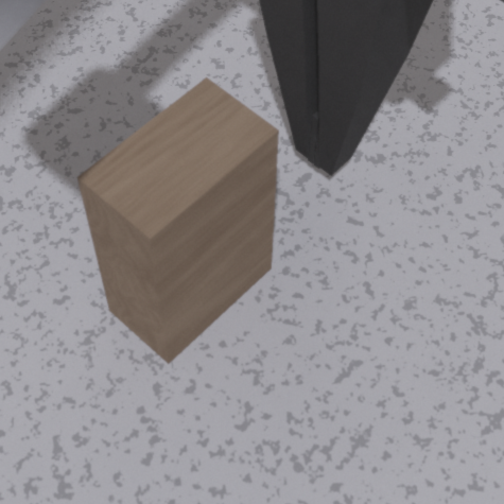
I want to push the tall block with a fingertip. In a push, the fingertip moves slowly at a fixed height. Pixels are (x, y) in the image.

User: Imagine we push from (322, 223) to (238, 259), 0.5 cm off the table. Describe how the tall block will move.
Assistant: It slides along with almost no turn.
